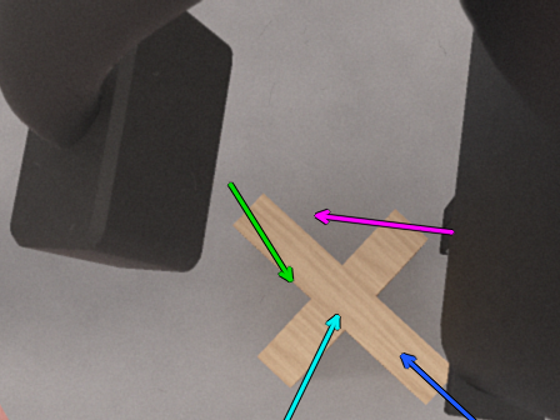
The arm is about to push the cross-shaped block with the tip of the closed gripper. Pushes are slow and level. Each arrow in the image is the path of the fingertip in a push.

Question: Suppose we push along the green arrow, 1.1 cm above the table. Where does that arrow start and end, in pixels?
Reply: From [230, 184] to [290, 279]

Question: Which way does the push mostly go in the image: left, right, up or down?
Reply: down

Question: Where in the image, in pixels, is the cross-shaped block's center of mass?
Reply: [343, 300]

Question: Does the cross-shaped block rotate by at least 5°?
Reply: Yes.
